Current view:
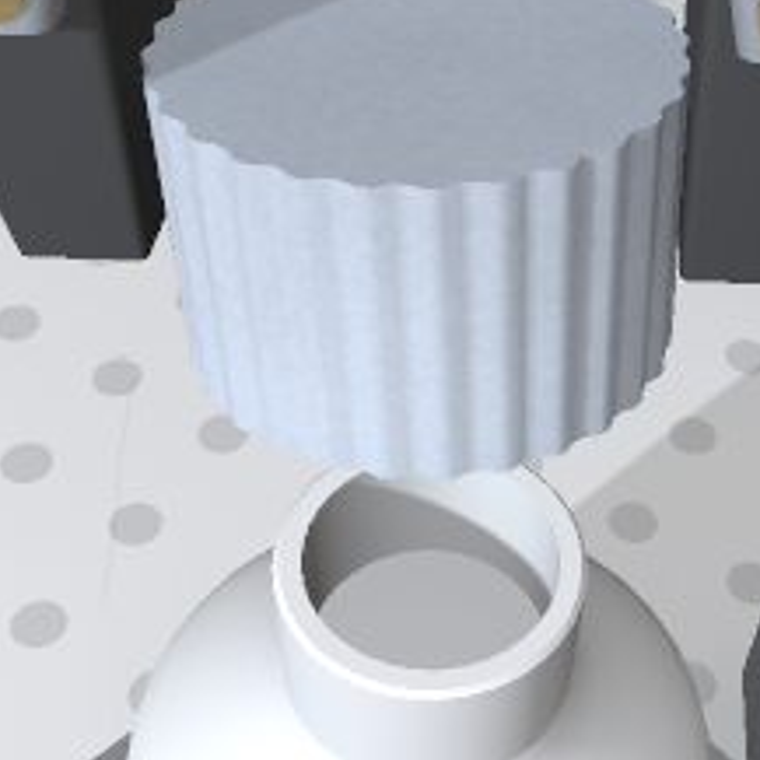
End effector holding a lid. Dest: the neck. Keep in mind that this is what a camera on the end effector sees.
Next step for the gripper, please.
Tilt the lid's top 3.4° right and 10.8° closer to the camera, pivoting on its bottom. Then guide it straight on.
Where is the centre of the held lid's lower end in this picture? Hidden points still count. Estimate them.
(433, 320)
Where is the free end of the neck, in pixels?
(432, 557)
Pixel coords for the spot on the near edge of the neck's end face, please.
(428, 690)
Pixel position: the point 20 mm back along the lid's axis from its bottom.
(422, 62)
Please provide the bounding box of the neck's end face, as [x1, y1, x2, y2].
[278, 440, 581, 689]
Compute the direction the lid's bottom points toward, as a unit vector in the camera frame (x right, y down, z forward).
[-0.03, 0.75, 0.66]
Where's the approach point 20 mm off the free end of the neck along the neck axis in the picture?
(436, 408)
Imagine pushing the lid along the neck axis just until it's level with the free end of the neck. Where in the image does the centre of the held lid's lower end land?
(427, 555)
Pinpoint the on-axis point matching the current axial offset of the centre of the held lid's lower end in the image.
(439, 323)
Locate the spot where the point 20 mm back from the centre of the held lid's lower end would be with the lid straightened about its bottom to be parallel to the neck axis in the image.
(440, 97)
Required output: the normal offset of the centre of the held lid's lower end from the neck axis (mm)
0.5 mm
